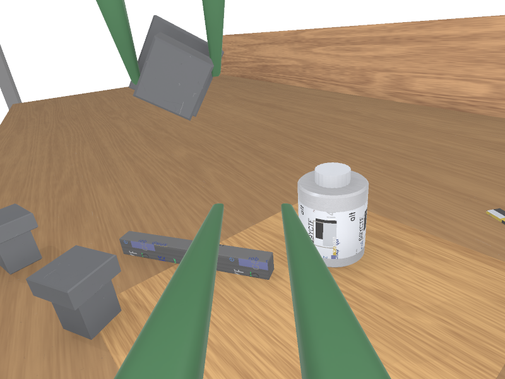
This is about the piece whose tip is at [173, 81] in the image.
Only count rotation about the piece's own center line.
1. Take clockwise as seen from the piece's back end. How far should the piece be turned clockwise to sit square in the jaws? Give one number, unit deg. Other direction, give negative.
31.8
